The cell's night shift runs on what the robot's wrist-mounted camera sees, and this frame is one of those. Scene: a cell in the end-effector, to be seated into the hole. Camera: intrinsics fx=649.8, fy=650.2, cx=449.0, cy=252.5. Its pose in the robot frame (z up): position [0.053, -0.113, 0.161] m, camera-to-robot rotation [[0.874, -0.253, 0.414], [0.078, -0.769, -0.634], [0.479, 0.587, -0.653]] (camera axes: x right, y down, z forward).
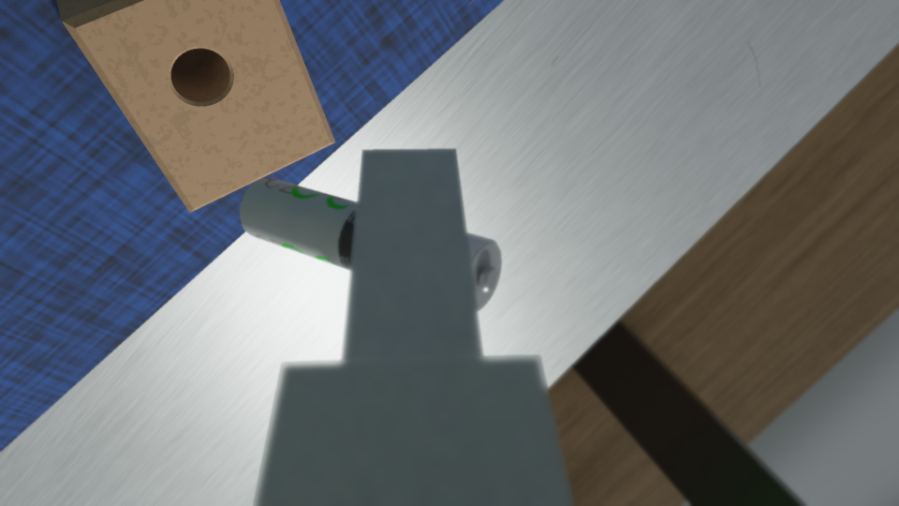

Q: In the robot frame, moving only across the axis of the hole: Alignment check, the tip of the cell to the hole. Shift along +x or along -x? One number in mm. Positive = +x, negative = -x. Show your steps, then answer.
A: Move right ≈ 1.6 mm, along [0.95, 0.30, 0.00]
Move to the far side ≈ -4.4 mm, along [0.30, -0.95, 0.00]
x: 1.6 × 0.95 + -4.4 × 0.3 = 0.2 mm
Answer: 0.2

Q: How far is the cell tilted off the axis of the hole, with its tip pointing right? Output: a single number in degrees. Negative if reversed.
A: -29

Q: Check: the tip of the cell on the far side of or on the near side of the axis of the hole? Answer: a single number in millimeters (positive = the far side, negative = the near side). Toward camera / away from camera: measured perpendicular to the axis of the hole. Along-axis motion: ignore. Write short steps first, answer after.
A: Tip at (263, 207), hole at (201, 77)
Gap along the axis ≈ 43.2 mm
Pushed straight in, it lands at (204, 98)
Its miss has a component of 20.0 px to the far side
Scale that way ≈ 4.56 px/mm
Offset = 20.0 / 4.56 = 4.4 mm
Answer: 4.4

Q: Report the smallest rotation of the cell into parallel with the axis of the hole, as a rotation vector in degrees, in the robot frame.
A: [12, -27, 0]

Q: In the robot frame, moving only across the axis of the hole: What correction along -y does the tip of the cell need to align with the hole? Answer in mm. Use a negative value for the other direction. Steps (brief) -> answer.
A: Move right ≈ 1.6 mm, along [0.95, 0.30, 0.00]
Move to the far side ≈ -4.4 mm, along [0.30, -0.95, 0.00]
y: 1.6 × 0.3 + -4.4 × -0.95 = 4.7 mm
Answer: -4.7

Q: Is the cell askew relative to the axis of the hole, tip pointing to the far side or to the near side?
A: far side

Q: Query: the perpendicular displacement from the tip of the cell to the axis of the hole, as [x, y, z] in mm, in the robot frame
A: [0.3, 4.7, 0.0]

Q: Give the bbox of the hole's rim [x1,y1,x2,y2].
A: [171, 49, 230, 103]

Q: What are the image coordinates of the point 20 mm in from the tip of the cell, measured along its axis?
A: (351, 235)

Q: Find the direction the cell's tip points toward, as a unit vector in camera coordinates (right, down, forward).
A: [-0.83, -0.25, 0.51]

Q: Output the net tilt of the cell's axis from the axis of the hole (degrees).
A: 29°
